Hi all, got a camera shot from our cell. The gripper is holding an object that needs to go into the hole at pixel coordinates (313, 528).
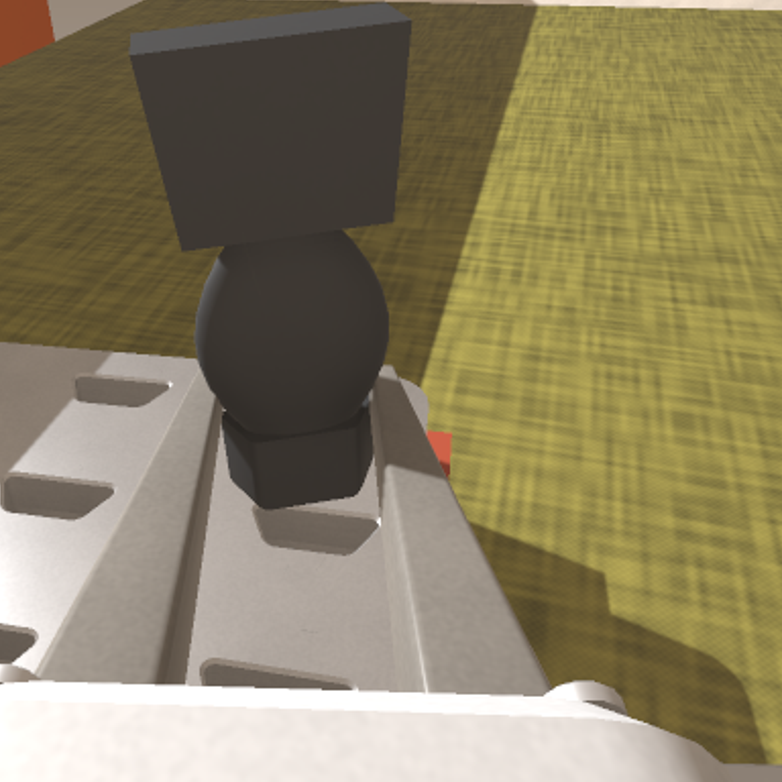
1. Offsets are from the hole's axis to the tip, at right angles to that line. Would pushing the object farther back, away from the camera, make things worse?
No

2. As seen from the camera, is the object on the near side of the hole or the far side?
near

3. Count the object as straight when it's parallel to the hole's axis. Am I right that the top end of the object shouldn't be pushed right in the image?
No

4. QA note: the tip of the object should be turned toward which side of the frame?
Left

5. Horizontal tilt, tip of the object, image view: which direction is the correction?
Left

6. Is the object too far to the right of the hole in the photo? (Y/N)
N

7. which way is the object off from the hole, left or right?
left

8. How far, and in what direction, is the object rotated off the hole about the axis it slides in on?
20 degrees counterclockwise
